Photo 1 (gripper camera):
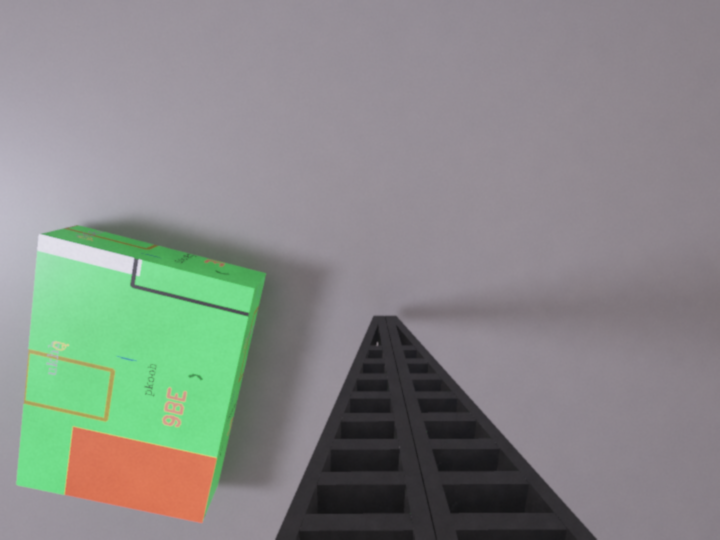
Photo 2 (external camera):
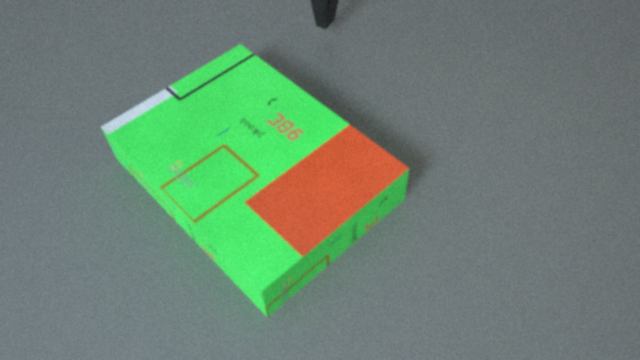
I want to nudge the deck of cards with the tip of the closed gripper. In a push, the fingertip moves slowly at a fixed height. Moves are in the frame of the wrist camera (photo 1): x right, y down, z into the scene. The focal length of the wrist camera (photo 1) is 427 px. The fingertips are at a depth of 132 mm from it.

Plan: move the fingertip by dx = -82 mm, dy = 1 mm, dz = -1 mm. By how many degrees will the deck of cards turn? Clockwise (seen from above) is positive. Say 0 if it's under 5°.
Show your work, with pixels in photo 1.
The push goes from [384, 322] to [116, 326].
In photo 1, it goes mostly left.
The center of mass is at [141, 378].
The push's line passes above the center of mass.
Pushing left, above the center of mass, turns it counterclockwise.
Answer: -39
